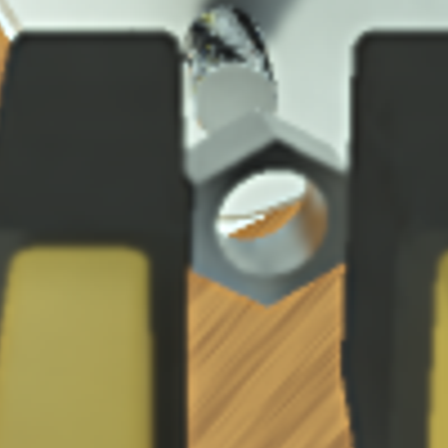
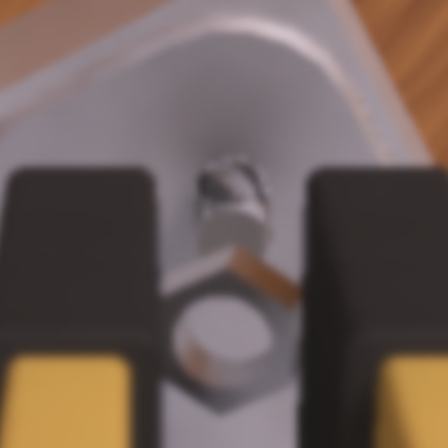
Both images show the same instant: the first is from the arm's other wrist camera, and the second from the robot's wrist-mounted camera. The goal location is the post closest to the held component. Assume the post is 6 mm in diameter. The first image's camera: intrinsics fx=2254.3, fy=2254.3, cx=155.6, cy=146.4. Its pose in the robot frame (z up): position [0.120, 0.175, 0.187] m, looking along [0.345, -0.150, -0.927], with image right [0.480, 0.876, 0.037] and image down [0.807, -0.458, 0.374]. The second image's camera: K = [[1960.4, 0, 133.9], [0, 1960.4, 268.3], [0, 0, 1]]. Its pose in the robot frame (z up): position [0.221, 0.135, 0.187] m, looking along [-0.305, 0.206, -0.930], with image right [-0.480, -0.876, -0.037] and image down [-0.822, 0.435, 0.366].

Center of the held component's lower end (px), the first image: (252, 189)
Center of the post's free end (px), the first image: (234, 103)
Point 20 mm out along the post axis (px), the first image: (257, 223)
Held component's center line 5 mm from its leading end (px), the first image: (271, 223)
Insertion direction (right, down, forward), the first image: [-0.04, -0.37, 0.93]
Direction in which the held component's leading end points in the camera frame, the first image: [-0.20, -0.39, 0.90]
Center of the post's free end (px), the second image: (232, 240)
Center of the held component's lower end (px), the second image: (234, 316)
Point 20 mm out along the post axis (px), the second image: (235, 343)
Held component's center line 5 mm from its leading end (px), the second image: (223, 342)
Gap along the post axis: 15.0 mm
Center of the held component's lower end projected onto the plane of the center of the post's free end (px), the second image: (232, 241)
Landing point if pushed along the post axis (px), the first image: (235, 102)

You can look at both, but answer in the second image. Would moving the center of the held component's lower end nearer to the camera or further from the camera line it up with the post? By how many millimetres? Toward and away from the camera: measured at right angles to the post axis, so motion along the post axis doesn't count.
Nearer, 0.1 mm

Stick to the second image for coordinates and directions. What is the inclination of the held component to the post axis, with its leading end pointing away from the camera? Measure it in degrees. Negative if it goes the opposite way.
1.5

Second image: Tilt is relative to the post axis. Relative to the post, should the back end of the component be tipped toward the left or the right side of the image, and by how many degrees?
Toward the right side, 9.2 degrees

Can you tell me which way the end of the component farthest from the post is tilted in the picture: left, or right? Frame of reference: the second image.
Left
